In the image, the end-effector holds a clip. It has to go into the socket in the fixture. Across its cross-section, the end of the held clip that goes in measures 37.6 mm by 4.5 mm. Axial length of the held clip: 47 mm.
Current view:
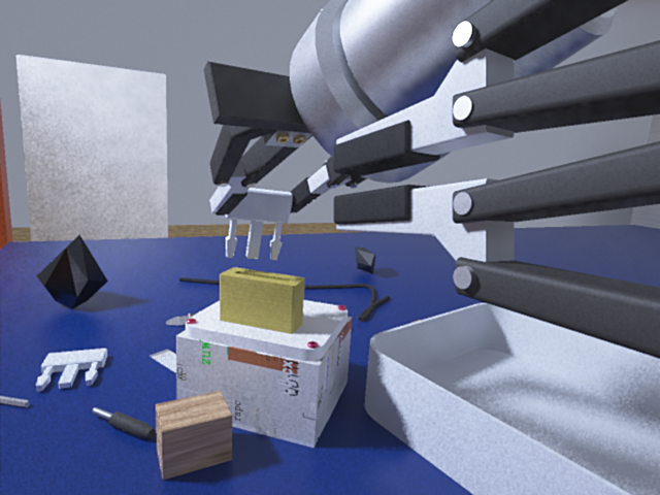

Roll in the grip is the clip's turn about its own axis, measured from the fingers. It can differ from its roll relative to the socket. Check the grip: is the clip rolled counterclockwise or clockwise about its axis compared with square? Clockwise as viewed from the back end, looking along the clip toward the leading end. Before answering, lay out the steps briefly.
Across its leading end, its midline runs from (226, 256) to (276, 258)
Square in the fingers, that would run from (228, 258) to (274, 256)
So it's rolled about 15° clockwise
Answer: clockwise

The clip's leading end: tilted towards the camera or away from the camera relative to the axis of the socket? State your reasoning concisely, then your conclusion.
If it were straight, the clip would be seen about 76° from end-on
It's seen about 68° from end-on
Its back end leans 76 - 68 = 8° towards the camera, so its leading end points away from the camera
Answer: away

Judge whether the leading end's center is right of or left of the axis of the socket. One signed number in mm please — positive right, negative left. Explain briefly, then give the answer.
Leading end at (251, 257), socket at (262, 276)
Gap along the axis ≈ 8.7 mm
Pushed straight in, it lands at (251, 269)
Its miss has a component of 11.2 px left
Scale that way ≈ 1.52 px/mm
Offset = 11.2 / 1.52 = 7.4 mm
Answer: -7.4

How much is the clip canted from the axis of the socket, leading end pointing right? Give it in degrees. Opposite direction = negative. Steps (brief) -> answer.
Leading end at (251, 257)
30 mm back along its center line: (258, 215)
If it were straight, that would be at (253, 213)
The difference has a component of 5.0 px right
At about 1.53 px/mm, that's 5.0 / 1.53 = 3.3 mm
Its back end leans asin(3.3 / 30) = 6° that way, so its leading end points left
Answer: -6

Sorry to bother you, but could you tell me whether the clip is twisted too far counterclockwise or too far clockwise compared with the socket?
Counterclockwise

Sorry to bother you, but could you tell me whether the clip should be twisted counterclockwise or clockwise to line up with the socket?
Clockwise

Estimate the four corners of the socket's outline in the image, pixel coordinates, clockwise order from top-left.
(233, 273), (238, 271), (291, 279), (288, 281)

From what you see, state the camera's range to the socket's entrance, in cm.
27.8 cm

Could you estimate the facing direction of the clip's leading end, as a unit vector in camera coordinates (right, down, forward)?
[-0.19, 0.93, 0.30]
